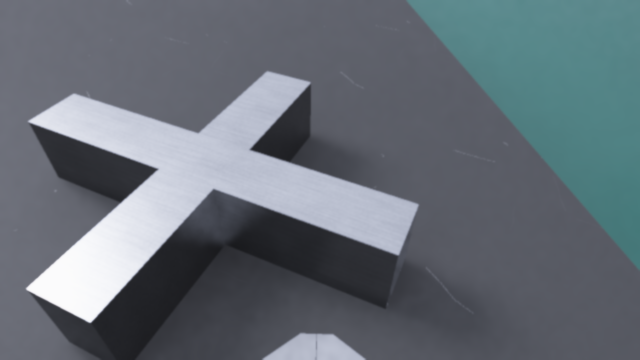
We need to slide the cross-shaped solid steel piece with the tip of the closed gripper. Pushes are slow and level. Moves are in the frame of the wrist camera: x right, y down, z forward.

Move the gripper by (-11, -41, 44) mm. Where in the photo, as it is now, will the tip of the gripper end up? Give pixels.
(288, 205)

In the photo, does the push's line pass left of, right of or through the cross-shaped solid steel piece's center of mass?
Right of it

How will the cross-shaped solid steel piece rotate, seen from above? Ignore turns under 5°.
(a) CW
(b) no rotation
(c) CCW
c
